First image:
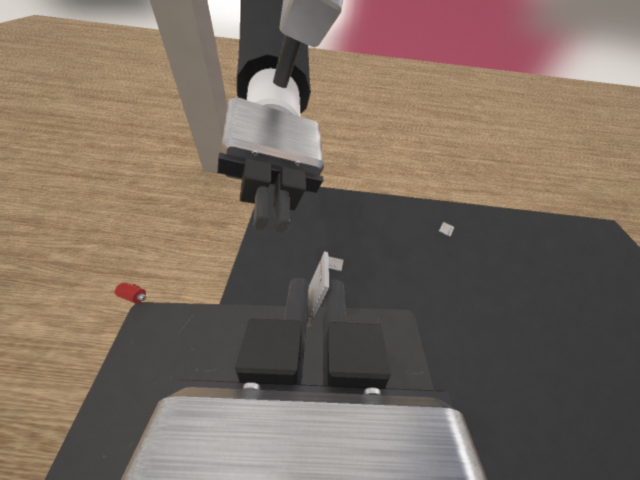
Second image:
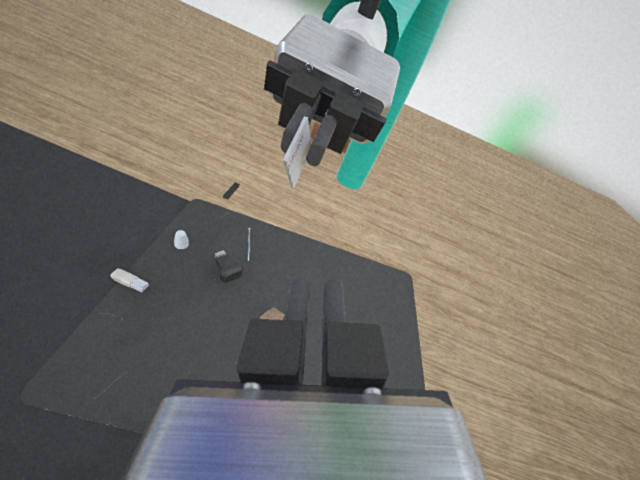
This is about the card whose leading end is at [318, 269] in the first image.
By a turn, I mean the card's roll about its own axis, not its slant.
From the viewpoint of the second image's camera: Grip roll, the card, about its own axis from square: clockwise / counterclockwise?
Counterclockwise
